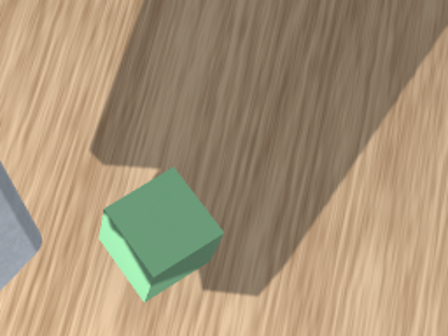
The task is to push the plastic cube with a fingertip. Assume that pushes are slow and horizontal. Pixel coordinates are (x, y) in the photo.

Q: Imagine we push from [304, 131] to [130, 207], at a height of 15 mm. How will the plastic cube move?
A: It slides, and turns counterclockwise by about 70° (seen from above).

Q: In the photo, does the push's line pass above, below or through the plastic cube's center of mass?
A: Above it

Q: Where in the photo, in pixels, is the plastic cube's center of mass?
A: [158, 235]

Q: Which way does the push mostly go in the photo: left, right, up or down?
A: left
